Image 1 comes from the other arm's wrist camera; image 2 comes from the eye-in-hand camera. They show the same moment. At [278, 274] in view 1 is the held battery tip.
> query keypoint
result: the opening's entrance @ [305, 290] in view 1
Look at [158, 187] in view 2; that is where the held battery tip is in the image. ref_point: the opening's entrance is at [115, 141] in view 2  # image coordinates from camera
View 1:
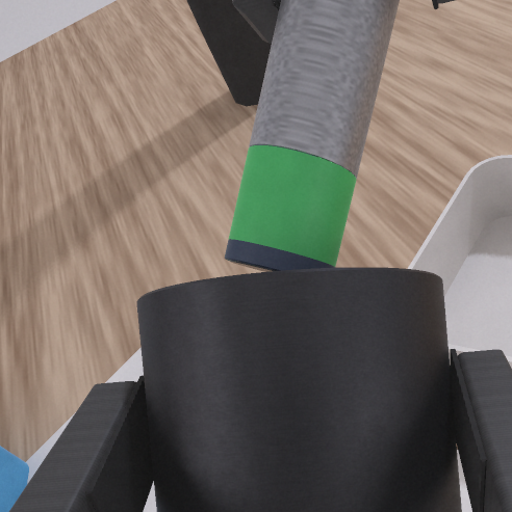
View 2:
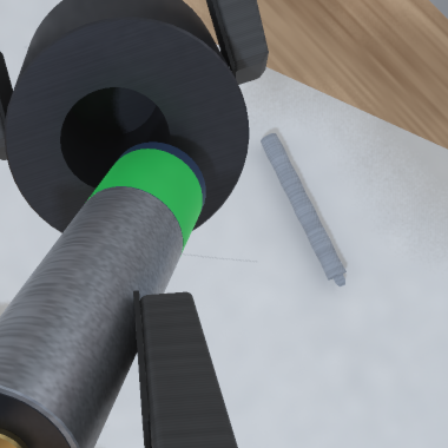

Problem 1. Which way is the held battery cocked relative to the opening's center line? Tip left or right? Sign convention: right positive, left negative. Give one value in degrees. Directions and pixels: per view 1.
-18.2

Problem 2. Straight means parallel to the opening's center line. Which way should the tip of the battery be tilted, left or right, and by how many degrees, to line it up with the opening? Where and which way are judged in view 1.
Right, 18.2 degrees

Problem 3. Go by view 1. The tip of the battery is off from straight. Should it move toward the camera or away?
toward

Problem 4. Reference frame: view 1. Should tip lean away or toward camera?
toward

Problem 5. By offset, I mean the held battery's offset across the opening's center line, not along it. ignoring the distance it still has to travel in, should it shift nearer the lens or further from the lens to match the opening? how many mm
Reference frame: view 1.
nearer the lens, 10.0 mm

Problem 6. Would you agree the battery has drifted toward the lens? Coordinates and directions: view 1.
No
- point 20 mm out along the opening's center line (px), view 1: [293, 159]
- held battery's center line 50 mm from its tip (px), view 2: [56, 359]
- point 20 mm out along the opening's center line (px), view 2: [117, 188]
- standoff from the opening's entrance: 4.4 mm
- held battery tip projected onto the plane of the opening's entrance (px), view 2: [156, 177]
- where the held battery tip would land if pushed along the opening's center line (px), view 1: [280, 300]

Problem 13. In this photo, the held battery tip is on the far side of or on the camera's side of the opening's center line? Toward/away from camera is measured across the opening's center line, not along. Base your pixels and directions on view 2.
far side

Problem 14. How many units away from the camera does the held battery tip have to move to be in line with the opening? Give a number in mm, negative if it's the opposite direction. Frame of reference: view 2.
-8.1
